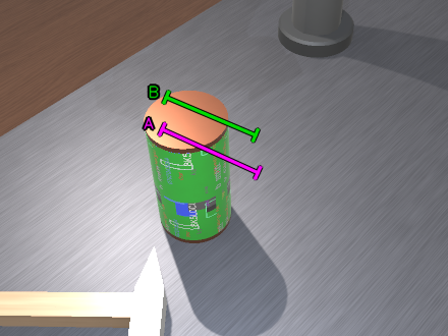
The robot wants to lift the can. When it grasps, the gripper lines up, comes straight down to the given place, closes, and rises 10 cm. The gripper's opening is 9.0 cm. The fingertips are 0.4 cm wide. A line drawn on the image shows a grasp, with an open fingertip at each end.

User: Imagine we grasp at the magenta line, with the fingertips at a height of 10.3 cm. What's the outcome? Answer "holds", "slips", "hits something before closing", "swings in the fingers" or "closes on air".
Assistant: hits something before closing
